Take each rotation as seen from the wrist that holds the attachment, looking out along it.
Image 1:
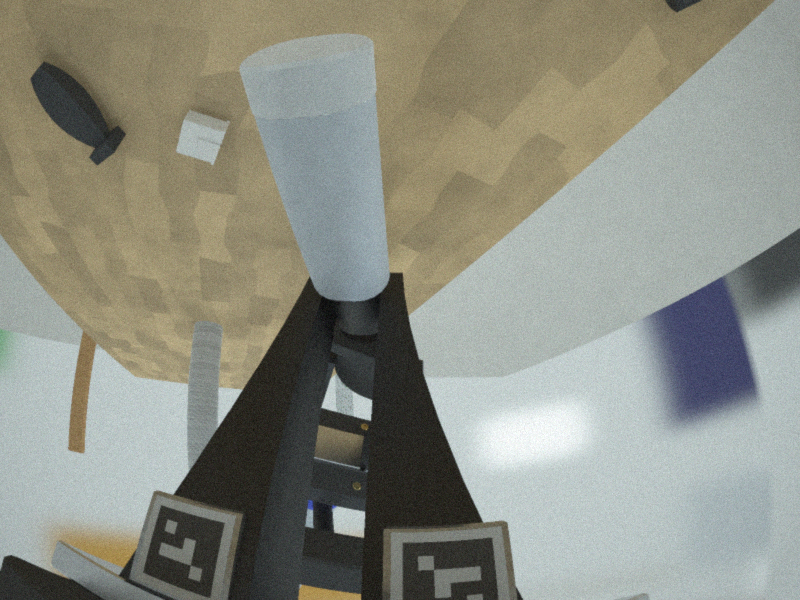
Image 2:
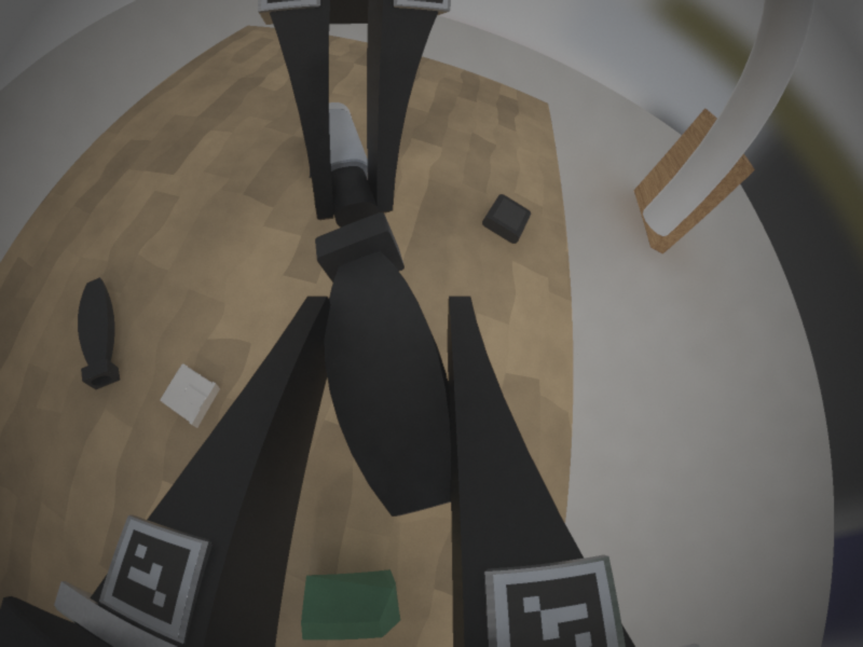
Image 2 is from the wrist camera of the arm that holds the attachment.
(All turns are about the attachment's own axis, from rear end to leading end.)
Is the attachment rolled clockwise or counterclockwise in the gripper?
Counterclockwise
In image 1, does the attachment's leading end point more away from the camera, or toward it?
Toward
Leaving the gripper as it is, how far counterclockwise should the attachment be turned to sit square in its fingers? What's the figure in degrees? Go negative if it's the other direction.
-12
